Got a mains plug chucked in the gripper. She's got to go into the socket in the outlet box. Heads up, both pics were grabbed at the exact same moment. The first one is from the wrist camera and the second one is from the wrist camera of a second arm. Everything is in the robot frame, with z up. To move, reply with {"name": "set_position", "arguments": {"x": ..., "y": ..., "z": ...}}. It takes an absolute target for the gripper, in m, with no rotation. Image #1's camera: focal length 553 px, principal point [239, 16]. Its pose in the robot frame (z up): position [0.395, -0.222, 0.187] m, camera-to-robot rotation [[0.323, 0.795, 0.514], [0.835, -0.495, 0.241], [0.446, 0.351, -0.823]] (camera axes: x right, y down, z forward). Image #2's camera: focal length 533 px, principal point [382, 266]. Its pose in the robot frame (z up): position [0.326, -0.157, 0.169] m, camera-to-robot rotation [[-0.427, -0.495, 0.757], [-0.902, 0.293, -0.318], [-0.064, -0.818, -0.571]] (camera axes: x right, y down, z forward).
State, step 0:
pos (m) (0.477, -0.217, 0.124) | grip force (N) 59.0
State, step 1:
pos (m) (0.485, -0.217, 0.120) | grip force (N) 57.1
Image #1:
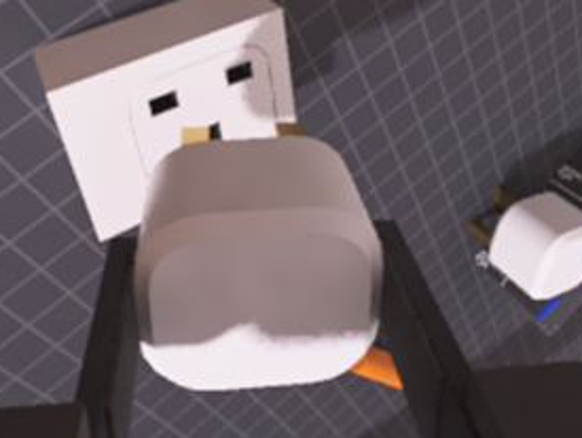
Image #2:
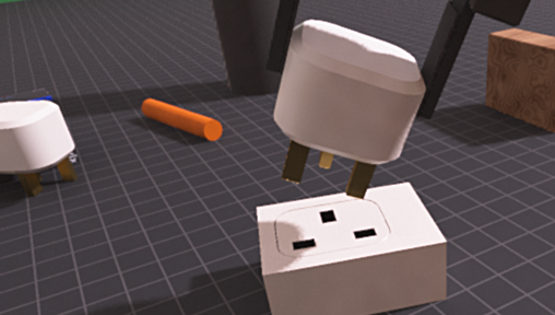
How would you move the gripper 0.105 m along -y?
{"name": "set_position", "arguments": {"x": 0.485, "y": -0.322, "z": 0.120}}
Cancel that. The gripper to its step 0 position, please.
{"name": "set_position", "arguments": {"x": 0.477, "y": -0.217, "z": 0.124}}
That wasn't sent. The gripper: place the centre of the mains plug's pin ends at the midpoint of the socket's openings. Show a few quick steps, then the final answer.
Now at (0.485, -0.217, 0.120)
Move by (-0.002, 0.001, -0.020)
x: 0.485 - 0.002 = 0.483
y: -0.217 + 0.001 = -0.216
z: 0.120 - 0.020 = 0.100
Final answer: {"name": "set_position", "arguments": {"x": 0.483, "y": -0.216, "z": 0.100}}
